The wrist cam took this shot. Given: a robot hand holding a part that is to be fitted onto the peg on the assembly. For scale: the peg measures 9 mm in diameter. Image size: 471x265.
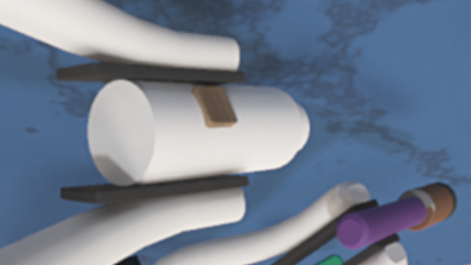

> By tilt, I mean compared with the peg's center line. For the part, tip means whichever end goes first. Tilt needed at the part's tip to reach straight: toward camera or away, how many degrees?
Away, 4°
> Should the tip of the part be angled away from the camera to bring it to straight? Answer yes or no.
yes
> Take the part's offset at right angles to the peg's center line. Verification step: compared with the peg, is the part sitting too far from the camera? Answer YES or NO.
YES
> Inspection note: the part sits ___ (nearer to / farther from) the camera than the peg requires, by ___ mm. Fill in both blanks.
Farther from, 13.4 mm
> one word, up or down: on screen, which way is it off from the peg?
up
